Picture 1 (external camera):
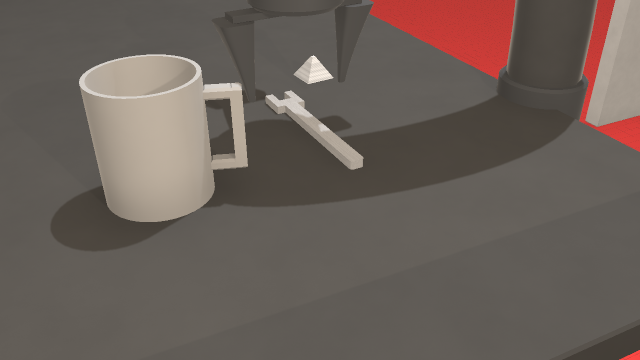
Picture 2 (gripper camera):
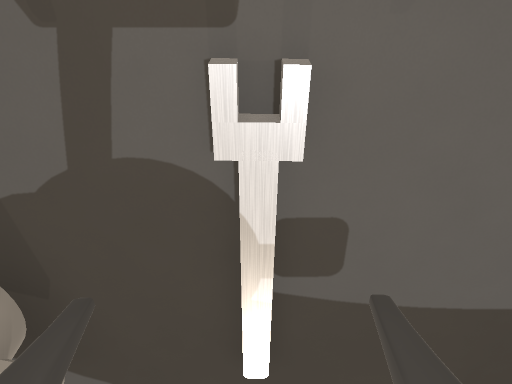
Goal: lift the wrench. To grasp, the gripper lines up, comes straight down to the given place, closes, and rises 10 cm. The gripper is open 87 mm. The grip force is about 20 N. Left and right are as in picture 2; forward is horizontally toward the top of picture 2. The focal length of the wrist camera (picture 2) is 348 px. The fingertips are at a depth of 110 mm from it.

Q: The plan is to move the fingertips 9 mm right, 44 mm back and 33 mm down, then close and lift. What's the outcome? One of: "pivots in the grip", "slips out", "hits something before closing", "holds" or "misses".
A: holds

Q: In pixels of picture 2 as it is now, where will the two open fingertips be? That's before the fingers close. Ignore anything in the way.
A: [165, 309] and [352, 307]

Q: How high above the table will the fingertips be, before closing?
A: 3 mm

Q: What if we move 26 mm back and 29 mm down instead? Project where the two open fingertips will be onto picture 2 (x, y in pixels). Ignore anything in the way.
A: [136, 288] and [340, 285]

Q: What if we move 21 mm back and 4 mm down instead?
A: [113, 333] and [356, 331]
